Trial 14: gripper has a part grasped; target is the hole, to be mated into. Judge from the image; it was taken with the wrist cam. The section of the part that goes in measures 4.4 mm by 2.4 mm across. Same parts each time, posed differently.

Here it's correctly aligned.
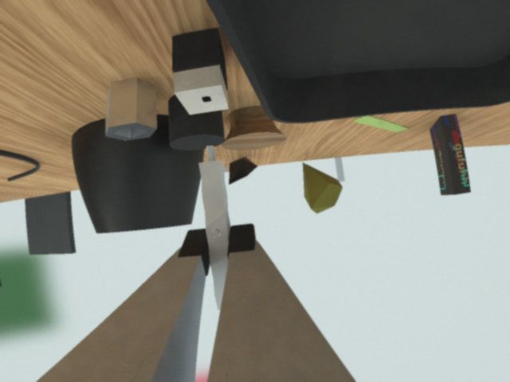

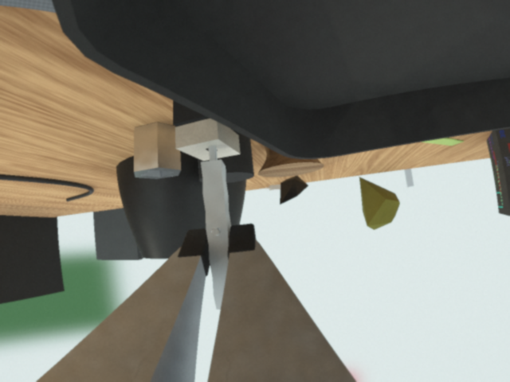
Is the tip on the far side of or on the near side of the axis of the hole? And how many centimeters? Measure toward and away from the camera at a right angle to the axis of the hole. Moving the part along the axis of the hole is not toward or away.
Near side, 0.32 cm
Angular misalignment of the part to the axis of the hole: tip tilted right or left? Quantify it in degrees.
0°
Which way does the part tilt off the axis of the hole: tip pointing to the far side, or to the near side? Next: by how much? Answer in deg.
0°
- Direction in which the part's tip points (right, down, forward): [-0.10, -0.99, 0.12]

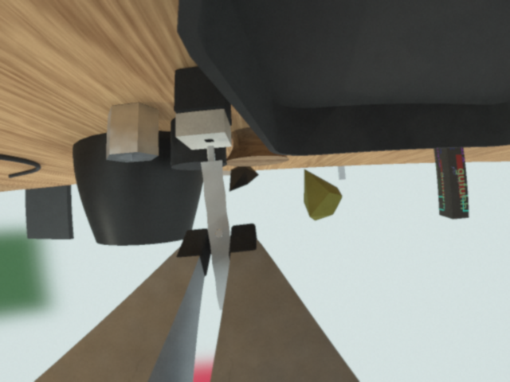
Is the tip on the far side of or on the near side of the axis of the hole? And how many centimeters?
Near side, 0.13 cm
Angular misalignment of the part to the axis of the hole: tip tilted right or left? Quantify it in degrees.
Left, 3°
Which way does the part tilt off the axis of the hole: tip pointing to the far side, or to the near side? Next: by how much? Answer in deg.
Far side, 2°
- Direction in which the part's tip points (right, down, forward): [-0.12, -0.99, 0.08]

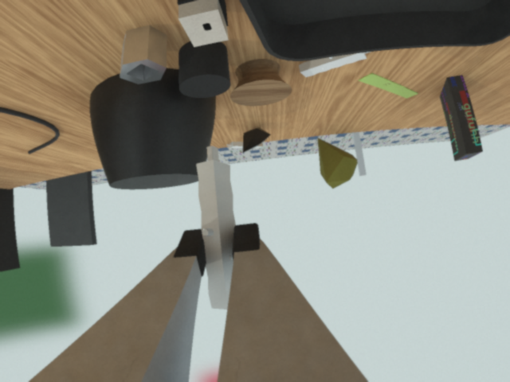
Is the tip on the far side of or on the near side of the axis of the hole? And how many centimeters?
Far side, 0.02 cm
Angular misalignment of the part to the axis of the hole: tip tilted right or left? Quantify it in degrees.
Right, 1°
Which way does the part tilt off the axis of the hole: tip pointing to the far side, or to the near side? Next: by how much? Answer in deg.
Far side, 3°
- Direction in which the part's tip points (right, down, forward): [-0.10, -0.99, 0.13]

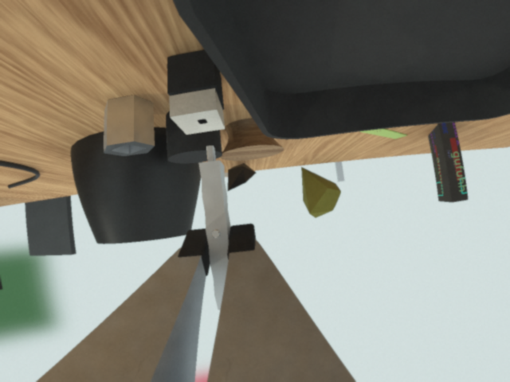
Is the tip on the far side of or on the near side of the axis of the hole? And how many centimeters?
Near side, 0.29 cm
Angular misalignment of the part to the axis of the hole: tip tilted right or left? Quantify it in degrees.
0°
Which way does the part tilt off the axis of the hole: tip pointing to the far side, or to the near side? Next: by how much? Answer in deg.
0°
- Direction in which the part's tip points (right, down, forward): [-0.12, -0.99, 0.08]

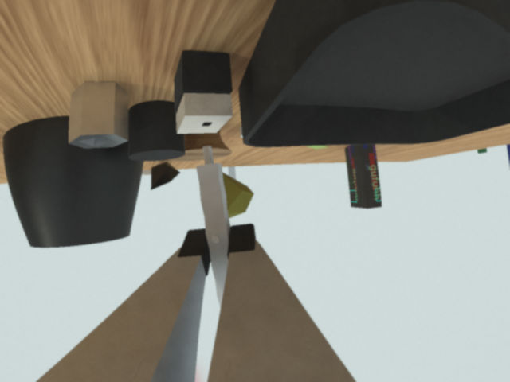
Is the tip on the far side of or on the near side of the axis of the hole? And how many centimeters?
Near side, 0.59 cm
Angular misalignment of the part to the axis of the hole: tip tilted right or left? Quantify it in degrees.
Left, 3°
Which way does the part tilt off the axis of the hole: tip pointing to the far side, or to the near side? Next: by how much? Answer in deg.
Near side, 4°
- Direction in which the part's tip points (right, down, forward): [-0.13, -0.99, -0.05]

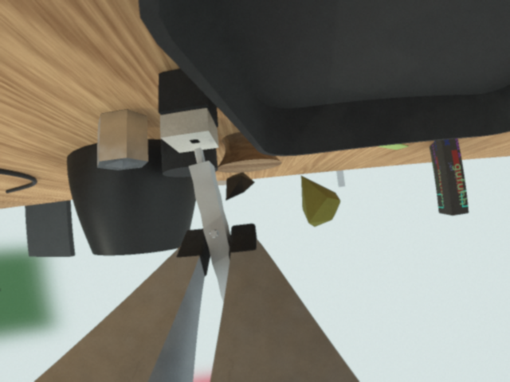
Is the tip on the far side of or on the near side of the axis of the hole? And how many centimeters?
Near side, 0.04 cm
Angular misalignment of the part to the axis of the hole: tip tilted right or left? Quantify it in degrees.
Left, 8°
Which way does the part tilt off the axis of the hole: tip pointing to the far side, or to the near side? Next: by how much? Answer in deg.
Far side, 2°
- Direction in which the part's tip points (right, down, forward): [-0.24, -0.97, 0.09]

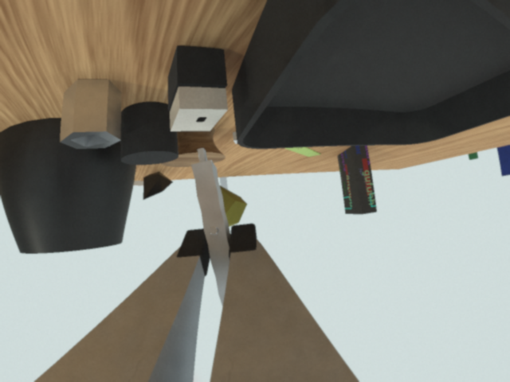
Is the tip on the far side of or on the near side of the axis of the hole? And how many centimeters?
Far side, 0.35 cm
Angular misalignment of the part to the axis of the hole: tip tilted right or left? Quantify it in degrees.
Left, 5°
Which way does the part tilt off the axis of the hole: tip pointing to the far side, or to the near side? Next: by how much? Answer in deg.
Far side, 6°
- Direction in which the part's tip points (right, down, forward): [-0.22, -0.96, 0.16]
